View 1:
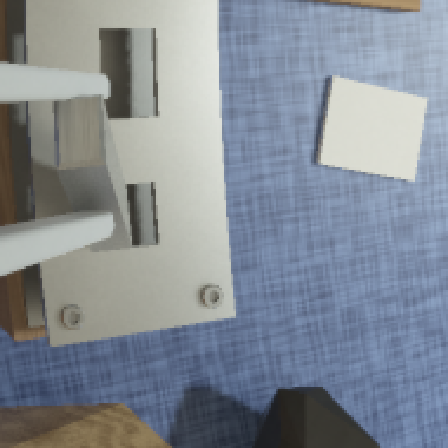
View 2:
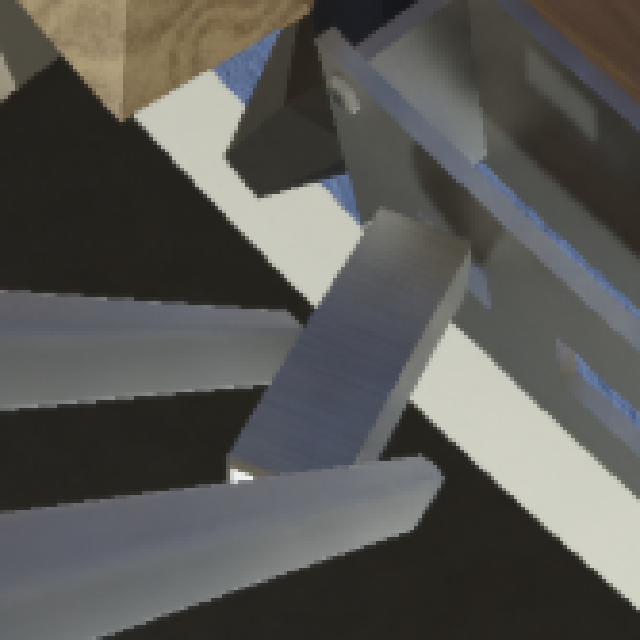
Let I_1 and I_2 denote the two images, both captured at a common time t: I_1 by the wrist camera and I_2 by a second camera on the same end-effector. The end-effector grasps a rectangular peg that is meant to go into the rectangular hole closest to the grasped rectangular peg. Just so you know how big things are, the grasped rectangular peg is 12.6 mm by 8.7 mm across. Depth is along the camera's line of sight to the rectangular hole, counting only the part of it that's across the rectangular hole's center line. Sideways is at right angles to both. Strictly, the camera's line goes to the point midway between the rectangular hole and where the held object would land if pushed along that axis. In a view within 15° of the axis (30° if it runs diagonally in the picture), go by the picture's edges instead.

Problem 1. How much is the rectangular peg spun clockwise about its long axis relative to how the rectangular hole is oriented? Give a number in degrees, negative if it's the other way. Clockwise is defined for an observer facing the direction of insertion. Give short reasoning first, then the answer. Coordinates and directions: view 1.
Across its leading end, its midline runs from [92, 223] to [126, 219]
Matched to the rectangular hole, that would run from [93, 223] to [125, 218]
So it's rolled about 2° clockwise
Answer: +2
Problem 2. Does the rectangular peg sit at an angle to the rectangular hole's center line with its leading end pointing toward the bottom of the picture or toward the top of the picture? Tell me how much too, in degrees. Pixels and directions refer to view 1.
16 deg down
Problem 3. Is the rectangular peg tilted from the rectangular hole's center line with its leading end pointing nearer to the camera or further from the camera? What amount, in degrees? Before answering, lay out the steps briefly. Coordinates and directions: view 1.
Leading end at [109, 221]
30 mm back along its center line: [89, 164]
If it were straight, that would be at [157, 240]
The difference has a component of 77.8 px nearer to the camera
At about 5.22 px/mm, that's 77.8 / 5.22 = 14.9 mm
Its back end leans asin(14.9 / 30) = 30° that way, so its leading end points further from the camera
Answer: 30 deg further
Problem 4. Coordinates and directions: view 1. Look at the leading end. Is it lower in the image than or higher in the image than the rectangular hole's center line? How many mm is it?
3.1 mm lower
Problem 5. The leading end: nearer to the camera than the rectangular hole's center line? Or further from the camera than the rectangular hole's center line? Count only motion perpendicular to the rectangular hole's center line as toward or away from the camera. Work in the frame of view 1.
nearer
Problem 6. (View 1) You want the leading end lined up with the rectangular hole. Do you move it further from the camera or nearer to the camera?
further
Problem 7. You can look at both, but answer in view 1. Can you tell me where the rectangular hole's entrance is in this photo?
[137, 215]
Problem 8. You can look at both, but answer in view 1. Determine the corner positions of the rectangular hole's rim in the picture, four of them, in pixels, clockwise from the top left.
[114, 185], [154, 181], [159, 244], [119, 249]
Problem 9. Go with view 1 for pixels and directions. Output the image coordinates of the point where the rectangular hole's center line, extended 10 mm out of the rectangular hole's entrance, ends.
[152, 220]
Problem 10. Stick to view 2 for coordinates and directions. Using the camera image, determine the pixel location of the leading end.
[425, 247]
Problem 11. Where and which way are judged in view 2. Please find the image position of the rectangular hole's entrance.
[455, 260]
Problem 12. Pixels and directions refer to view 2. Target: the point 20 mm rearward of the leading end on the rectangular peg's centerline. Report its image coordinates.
[363, 354]
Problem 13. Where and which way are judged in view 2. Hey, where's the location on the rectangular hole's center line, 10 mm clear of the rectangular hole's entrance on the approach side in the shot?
[396, 310]
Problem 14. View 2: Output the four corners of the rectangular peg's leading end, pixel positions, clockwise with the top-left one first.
[388, 210], [469, 241], [461, 284], [382, 253]
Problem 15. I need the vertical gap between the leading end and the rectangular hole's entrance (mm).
3.8
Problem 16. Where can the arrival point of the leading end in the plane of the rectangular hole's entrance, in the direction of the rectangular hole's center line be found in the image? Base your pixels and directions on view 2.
[448, 228]
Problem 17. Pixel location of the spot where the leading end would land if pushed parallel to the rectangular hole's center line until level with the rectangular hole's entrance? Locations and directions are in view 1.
[104, 219]
